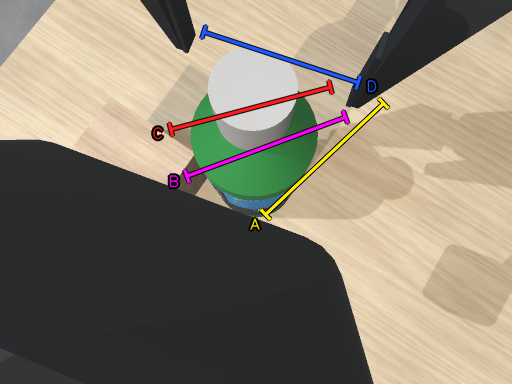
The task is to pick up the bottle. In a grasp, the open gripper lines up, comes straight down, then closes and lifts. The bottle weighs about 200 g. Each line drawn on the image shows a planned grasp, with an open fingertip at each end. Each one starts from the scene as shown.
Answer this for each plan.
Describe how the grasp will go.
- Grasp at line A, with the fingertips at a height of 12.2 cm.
The fingers miss it, and close on air.
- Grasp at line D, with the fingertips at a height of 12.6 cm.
The fingers miss it, and close on air.
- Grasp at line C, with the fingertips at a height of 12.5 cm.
It's held firmly, and lifts cleanly.
